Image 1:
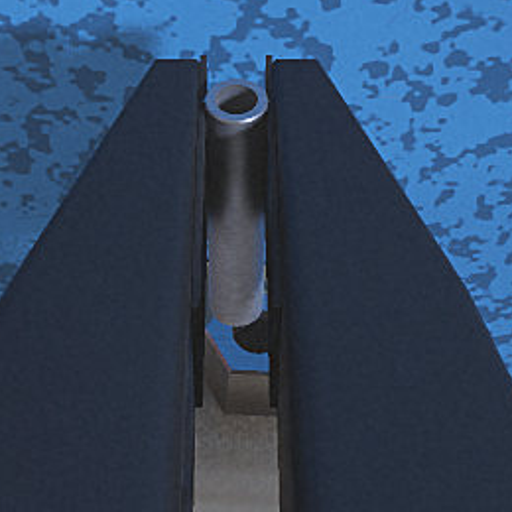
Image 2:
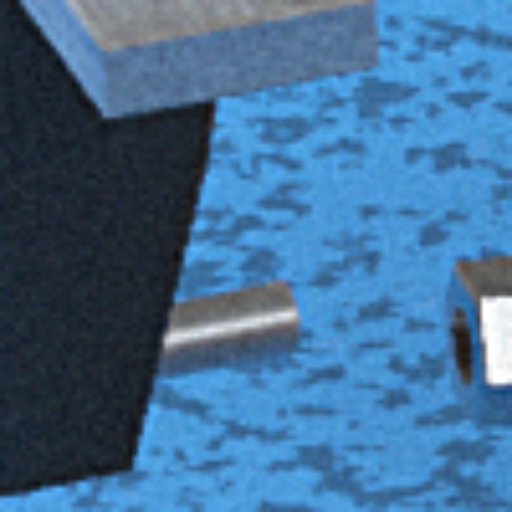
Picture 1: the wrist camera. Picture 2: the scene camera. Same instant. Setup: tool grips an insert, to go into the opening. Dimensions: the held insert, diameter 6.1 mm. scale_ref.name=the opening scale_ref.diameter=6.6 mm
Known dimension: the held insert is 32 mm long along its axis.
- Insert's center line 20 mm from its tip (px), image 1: (236, 184)
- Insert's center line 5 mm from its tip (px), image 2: (230, 328)
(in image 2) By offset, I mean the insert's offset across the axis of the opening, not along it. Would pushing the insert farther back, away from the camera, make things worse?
No
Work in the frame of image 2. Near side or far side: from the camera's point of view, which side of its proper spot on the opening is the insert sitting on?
Near side
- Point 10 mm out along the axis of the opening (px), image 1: (264, 285)
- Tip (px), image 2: (288, 316)
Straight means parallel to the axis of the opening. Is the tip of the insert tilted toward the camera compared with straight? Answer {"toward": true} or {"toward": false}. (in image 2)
{"toward": false}
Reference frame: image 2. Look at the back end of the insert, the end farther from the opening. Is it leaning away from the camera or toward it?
Toward it
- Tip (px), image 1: (236, 303)
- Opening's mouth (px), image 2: (462, 345)
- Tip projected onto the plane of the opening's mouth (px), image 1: (226, 378)
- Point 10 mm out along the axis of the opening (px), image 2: (346, 360)
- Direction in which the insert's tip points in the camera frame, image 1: [0.00, 0.76, 0.65]
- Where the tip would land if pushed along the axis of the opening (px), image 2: (477, 294)
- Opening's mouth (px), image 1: (257, 331)
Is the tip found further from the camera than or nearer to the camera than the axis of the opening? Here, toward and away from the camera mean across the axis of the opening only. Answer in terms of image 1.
Nearer
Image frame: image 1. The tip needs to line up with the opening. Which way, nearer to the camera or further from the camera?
Further
